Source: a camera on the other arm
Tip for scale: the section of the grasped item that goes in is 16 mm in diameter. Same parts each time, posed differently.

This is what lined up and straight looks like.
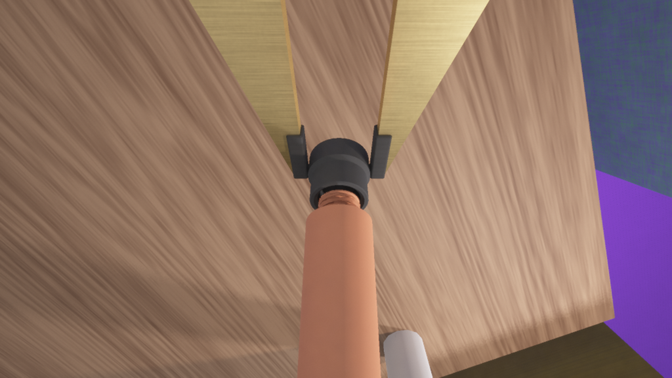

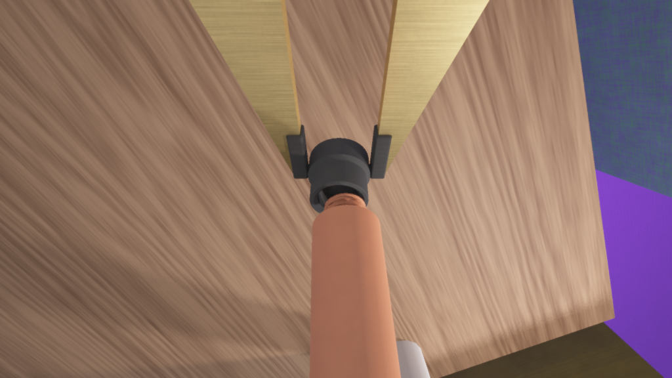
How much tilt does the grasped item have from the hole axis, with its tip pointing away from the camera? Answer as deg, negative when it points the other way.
7

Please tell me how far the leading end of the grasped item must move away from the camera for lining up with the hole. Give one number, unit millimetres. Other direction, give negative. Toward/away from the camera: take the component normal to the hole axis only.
0.2

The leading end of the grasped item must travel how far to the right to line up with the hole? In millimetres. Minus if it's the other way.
-2.2

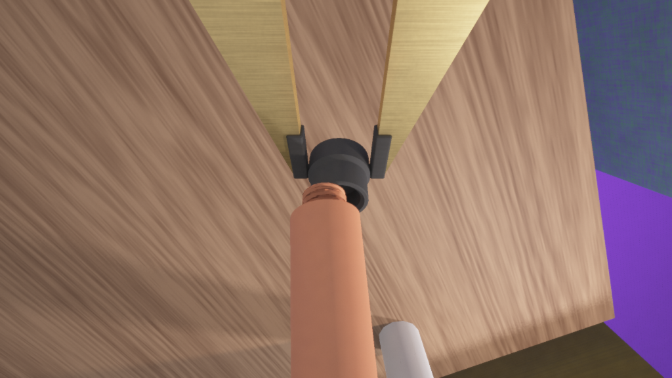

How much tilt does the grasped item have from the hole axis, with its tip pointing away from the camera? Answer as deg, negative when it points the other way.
-4

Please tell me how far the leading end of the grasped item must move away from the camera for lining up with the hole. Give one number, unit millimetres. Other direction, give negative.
5.7

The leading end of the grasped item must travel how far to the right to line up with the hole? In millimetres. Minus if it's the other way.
5.6

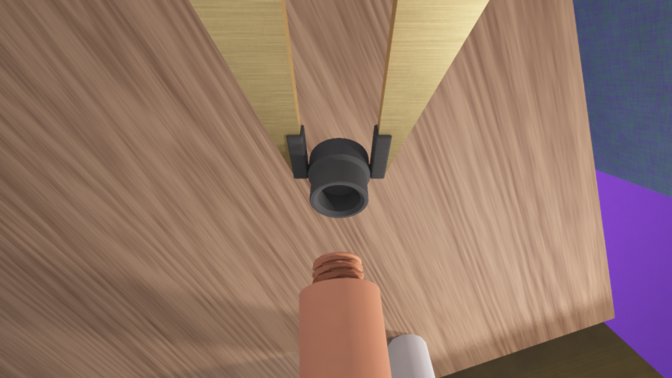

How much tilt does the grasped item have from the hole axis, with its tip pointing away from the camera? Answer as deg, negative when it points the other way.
0

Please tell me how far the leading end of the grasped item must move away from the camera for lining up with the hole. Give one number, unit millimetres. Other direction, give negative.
1.9

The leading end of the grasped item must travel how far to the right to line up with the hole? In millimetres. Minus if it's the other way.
0.6

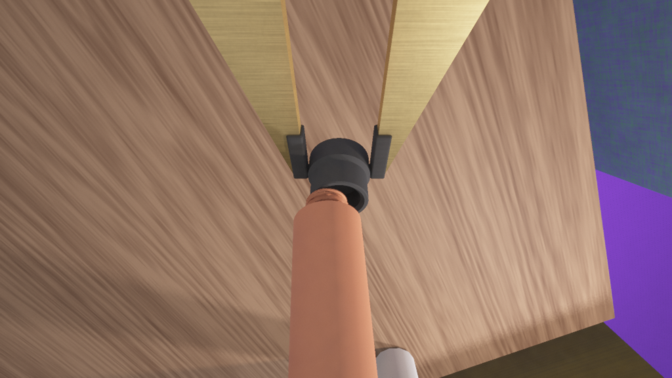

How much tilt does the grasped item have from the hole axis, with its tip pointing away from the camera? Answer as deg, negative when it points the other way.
5

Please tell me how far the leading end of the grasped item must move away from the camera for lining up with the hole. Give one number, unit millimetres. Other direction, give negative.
0.7

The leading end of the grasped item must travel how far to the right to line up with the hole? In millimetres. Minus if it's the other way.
4.7

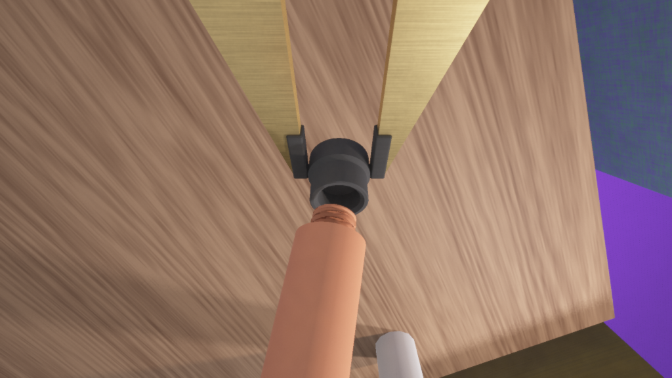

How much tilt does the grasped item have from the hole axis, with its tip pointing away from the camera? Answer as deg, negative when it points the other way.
-1

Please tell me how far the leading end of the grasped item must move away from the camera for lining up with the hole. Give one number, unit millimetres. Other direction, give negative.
2.6

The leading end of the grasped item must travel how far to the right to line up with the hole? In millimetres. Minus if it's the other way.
1.5

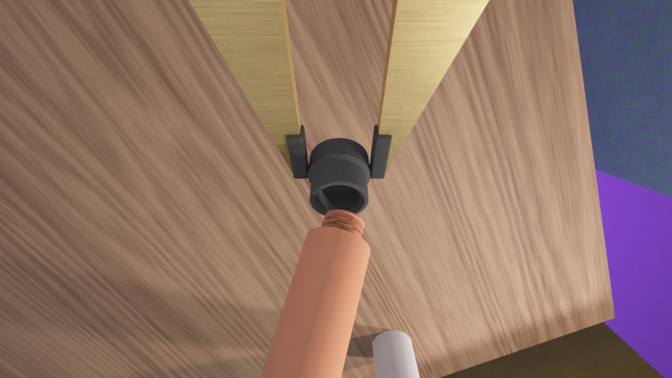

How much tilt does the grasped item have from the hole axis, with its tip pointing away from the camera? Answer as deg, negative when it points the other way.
-4

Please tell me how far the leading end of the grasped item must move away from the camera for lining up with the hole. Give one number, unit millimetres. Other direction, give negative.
-4.5

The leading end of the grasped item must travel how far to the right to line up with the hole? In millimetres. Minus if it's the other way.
-2.1

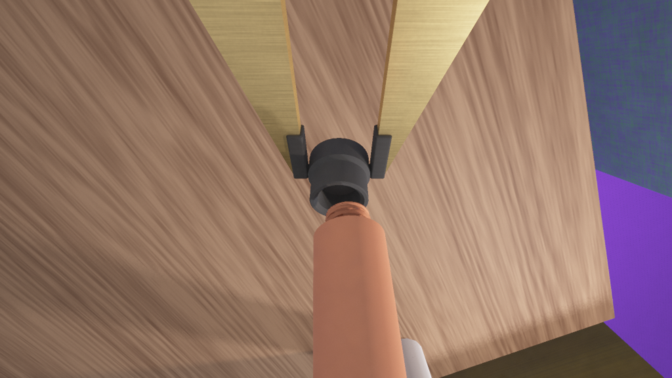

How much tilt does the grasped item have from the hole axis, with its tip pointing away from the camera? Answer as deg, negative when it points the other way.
5

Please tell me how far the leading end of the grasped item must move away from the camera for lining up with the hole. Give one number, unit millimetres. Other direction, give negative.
2.5

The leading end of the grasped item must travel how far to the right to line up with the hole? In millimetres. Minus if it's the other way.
-3.0
